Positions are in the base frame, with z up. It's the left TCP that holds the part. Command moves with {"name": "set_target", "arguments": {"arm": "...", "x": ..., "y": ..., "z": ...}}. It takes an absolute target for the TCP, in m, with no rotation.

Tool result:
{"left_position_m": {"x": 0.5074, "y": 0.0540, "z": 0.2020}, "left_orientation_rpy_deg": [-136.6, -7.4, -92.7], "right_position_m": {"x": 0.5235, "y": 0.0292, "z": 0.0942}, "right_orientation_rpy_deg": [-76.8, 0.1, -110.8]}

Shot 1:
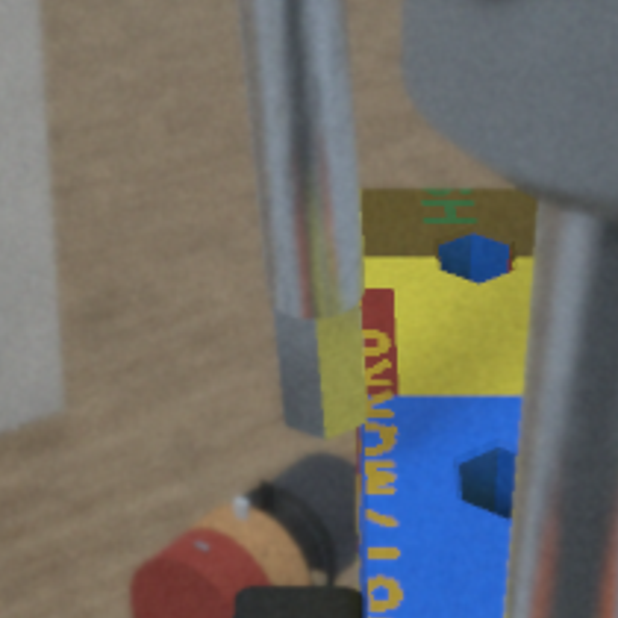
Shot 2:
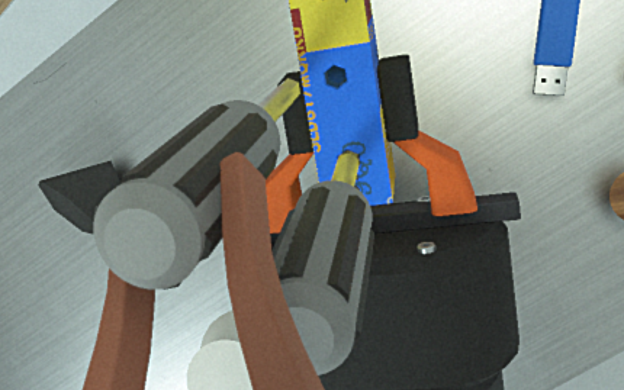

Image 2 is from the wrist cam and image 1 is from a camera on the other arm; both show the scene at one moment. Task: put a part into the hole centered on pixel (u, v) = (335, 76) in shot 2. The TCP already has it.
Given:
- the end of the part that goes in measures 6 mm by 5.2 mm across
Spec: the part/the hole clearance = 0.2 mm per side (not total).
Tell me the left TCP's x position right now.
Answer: 0.5074
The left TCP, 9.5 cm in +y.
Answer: {"name": "set_target", "arguments": {"arm": "left", "x": 0.5074, "y": 0.1490, "z": 0.2020}}
